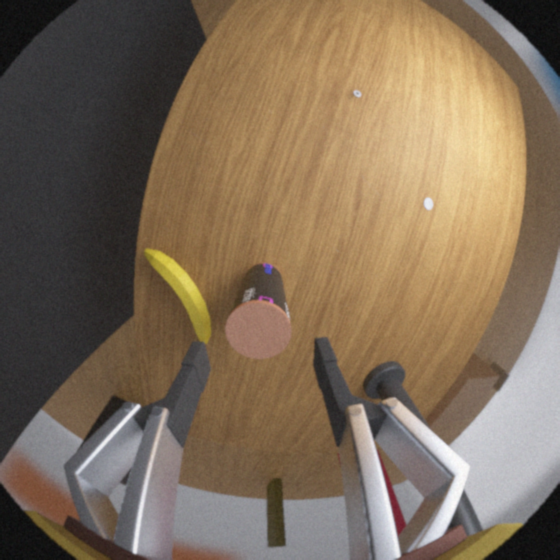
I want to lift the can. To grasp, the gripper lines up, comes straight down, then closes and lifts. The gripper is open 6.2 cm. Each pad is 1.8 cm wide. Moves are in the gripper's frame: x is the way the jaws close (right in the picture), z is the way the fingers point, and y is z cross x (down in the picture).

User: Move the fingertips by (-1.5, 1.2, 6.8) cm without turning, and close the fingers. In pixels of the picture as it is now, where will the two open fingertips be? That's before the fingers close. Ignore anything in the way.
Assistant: (213, 320) and (282, 318)

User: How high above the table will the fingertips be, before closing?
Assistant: 11.3 cm

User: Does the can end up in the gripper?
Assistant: No.

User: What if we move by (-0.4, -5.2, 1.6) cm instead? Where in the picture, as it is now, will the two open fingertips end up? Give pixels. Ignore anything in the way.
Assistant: (195, 264) and (303, 258)

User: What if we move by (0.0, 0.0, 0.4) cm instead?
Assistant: (209, 352) and (312, 348)

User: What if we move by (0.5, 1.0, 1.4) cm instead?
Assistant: (222, 354) and (316, 350)

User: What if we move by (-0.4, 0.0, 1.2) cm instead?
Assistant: (206, 344) and (303, 341)
